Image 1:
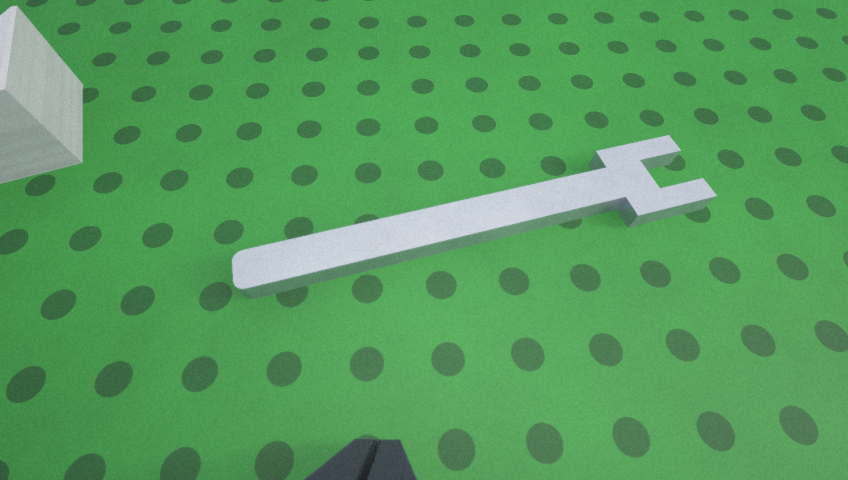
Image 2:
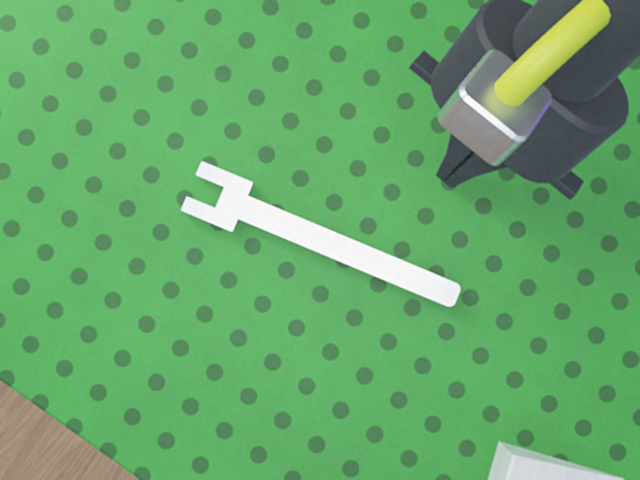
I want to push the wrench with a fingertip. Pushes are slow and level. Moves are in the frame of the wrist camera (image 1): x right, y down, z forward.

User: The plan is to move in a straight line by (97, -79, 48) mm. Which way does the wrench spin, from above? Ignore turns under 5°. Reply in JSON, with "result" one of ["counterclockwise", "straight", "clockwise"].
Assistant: {"result": "counterclockwise"}
